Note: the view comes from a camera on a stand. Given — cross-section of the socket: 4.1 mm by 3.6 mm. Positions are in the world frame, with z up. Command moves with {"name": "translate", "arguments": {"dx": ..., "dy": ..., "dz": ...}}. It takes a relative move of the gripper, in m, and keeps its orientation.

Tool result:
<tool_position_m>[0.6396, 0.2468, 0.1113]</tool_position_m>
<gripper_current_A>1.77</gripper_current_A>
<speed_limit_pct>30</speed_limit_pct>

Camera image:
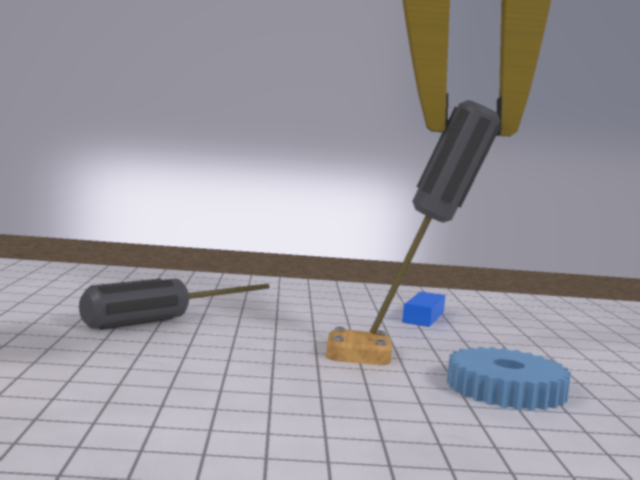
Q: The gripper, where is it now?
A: [0.6396, 0.2468, 0.1113]

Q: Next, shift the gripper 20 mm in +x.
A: {"name": "translate", "arguments": {"dx": 0.0200, "dy": 0.0000, "dz": 0.0000}}

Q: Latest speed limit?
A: 30%
